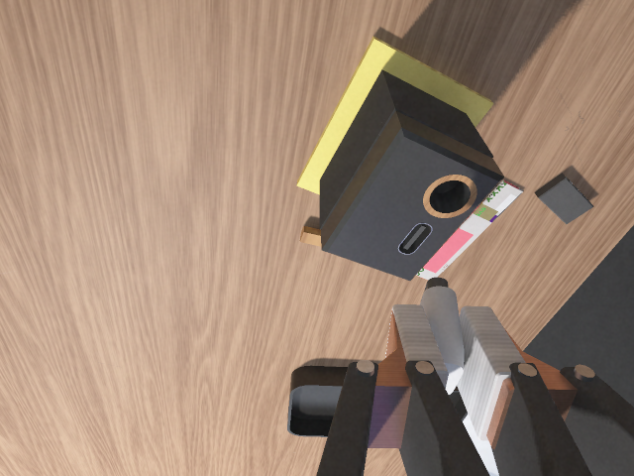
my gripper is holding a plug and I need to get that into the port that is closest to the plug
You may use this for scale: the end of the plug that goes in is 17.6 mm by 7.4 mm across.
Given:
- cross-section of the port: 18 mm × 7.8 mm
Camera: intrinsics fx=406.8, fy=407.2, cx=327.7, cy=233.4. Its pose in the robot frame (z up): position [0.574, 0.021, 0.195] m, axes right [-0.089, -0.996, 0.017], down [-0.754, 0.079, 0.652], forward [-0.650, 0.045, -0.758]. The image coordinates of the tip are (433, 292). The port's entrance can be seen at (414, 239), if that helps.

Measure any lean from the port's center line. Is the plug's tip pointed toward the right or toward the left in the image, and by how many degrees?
Toward the right, 8°

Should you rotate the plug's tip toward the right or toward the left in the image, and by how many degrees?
Toward the left, 8°

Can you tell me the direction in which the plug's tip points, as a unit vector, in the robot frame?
[0.02, -0.14, -0.99]

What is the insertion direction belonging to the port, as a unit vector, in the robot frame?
[0.00, 0.00, -1.00]

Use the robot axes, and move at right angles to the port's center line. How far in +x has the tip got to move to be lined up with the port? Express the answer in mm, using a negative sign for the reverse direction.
-0.4

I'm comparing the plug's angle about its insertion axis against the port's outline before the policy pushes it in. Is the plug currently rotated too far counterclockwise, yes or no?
Yes.
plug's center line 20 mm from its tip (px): (438, 338)
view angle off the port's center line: 43°
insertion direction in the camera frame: [-0.02, -0.65, 0.76]

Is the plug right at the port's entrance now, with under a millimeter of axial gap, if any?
no
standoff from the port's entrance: 30.5 mm
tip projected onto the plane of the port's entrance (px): (418, 238)
